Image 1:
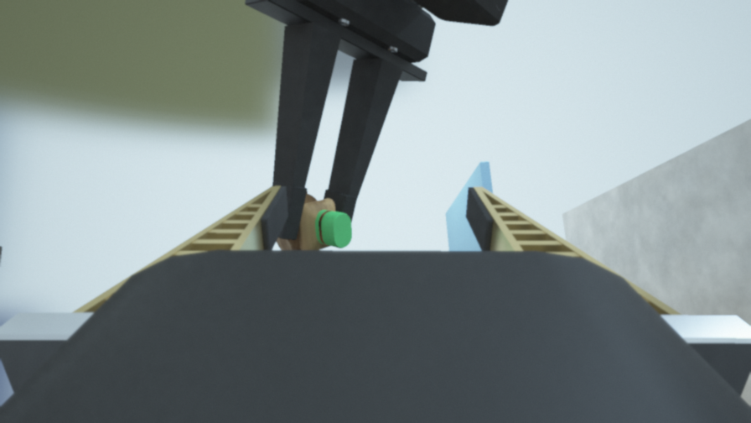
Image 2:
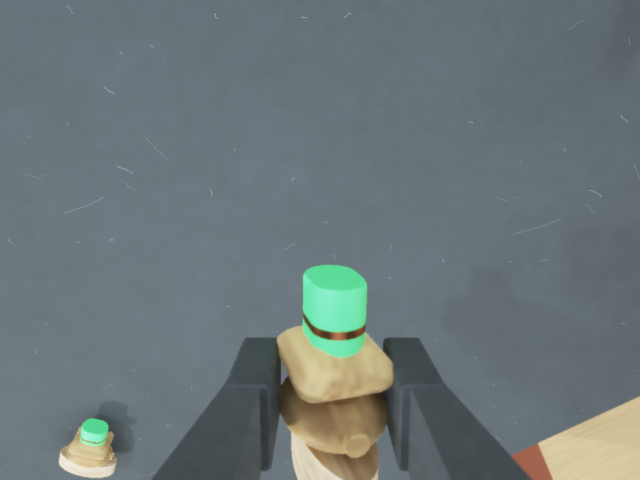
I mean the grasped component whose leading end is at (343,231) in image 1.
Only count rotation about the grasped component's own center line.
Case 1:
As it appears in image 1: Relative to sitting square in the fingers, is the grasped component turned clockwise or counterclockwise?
Counterclockwise
